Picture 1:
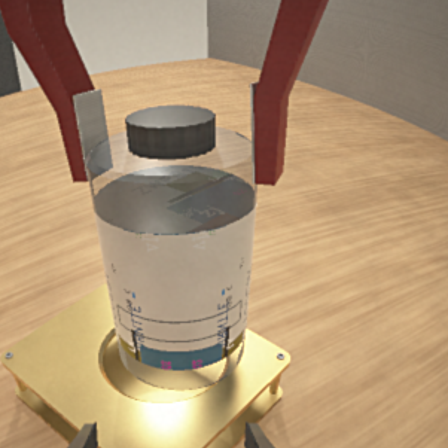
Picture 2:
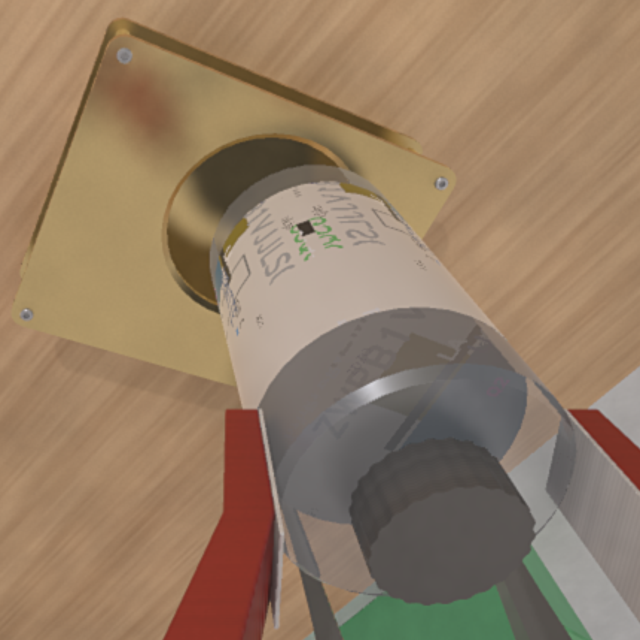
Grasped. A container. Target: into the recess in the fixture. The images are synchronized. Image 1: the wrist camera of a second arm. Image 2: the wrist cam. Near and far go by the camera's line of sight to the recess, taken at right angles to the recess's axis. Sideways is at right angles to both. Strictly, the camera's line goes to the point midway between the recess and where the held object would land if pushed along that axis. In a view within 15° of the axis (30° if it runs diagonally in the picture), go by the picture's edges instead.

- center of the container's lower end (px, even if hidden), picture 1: (181, 345)
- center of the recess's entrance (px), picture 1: (163, 351)
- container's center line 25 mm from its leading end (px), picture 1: (180, 307)
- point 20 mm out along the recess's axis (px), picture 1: (161, 323)
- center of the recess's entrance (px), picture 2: (264, 232)
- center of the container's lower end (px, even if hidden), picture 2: (303, 252)
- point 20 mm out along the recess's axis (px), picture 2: (276, 260)
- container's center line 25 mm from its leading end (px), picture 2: (322, 291)
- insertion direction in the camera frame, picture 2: [-0.10, -0.46, 0.88]
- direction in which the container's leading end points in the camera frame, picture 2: [-0.09, -0.46, 0.89]
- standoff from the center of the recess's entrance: 10.4 mm
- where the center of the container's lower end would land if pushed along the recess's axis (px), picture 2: (295, 238)
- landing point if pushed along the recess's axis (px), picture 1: (182, 359)
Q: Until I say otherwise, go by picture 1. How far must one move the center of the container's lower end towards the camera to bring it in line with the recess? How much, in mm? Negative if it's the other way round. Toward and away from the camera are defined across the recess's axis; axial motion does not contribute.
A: -6.5
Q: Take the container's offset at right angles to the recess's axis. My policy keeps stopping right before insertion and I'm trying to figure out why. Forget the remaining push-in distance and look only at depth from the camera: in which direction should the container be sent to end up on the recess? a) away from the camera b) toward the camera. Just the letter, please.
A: a
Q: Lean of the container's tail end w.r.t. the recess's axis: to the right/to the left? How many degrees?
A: left, 1 degree
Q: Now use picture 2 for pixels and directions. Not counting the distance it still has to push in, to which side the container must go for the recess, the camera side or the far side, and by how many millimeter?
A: To the camera side, 7.4 mm.
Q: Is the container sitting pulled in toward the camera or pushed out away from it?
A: Pushed out away from the camera, 7.4 mm.
